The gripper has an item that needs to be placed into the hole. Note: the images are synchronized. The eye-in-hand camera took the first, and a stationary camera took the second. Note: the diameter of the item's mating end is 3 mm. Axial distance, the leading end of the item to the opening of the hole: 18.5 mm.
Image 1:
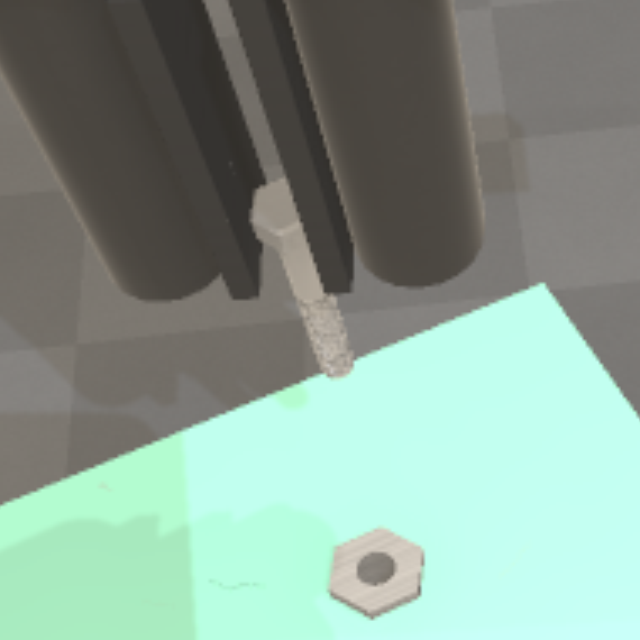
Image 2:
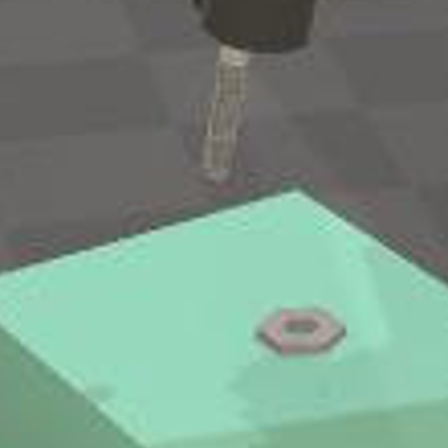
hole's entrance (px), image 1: (376, 568)
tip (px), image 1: (337, 364)
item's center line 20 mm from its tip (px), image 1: (291, 228)
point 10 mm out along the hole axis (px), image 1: (360, 505)
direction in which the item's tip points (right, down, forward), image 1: [0.05, 0.41, 0.91]
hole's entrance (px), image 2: (301, 325)
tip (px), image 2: (214, 172)
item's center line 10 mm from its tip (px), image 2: (230, 81)
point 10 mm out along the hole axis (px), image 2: (300, 238)
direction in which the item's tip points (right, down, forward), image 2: [-0.16, 0.93, 0.33]
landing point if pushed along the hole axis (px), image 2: (218, 336)
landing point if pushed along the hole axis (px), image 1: (368, 491)

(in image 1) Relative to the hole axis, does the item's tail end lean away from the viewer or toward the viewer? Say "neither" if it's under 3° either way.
toward

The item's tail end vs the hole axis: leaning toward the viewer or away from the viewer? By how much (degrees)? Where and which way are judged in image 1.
toward, 10°

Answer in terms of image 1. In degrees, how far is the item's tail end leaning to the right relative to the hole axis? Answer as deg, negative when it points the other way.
-3

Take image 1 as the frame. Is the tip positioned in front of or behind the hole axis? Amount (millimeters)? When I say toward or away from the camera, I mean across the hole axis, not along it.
behind, 8.8 mm

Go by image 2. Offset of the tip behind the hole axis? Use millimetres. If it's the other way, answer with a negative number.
-2.0

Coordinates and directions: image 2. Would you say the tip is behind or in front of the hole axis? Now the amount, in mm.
in front, 2.0 mm
